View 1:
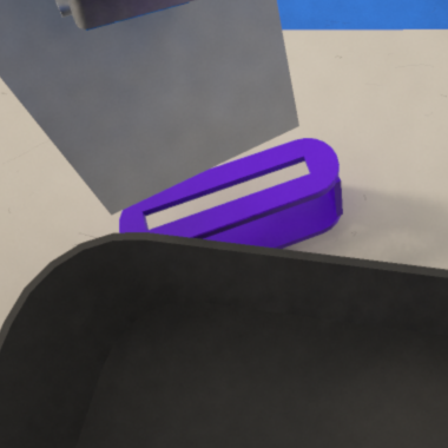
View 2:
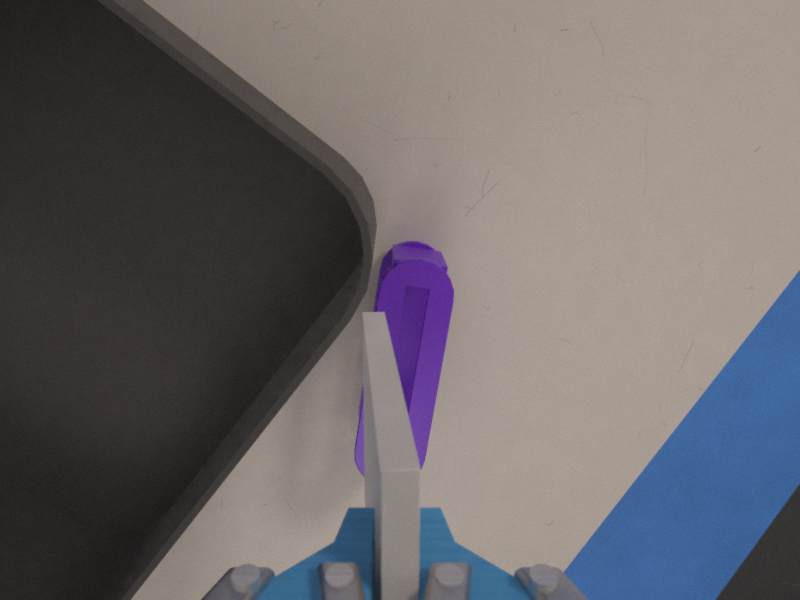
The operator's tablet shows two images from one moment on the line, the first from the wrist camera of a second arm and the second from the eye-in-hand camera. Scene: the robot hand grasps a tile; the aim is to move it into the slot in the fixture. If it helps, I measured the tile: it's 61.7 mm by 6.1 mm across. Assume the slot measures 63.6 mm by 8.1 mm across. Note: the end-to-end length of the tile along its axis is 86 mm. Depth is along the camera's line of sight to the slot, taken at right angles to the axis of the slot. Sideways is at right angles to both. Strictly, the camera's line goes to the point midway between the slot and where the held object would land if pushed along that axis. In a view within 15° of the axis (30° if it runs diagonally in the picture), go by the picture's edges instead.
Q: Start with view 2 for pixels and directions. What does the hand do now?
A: Swing the tile's tail end 4° left, pivoting on its leading end. Turn it 9° clockwise, as seen from its tail end. Move the tile 9.4 mm right and 2.9 mm to the far side. Then slide it straight in.
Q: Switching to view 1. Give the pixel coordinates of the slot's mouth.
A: (227, 192)
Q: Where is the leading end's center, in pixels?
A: (205, 162)
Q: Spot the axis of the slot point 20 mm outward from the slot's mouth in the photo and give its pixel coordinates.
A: (215, 165)
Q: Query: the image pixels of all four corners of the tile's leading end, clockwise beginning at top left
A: (105, 200), (290, 113), (299, 126), (111, 215)
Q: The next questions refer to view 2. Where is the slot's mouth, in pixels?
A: (403, 375)
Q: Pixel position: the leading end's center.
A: (374, 413)
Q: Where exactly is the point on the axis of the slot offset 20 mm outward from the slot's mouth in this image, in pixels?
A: (404, 397)
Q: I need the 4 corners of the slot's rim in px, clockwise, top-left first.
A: (406, 285), (429, 288), (401, 458), (378, 455)
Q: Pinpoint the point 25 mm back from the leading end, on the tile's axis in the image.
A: (379, 456)
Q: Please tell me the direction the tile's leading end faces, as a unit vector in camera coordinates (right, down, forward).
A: [-0.08, -0.27, 0.96]
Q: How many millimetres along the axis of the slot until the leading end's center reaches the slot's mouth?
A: 38.5 mm
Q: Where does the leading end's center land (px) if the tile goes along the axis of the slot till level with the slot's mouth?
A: (376, 367)
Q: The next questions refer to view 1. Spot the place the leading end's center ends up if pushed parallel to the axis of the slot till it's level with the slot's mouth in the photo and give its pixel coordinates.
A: (230, 215)
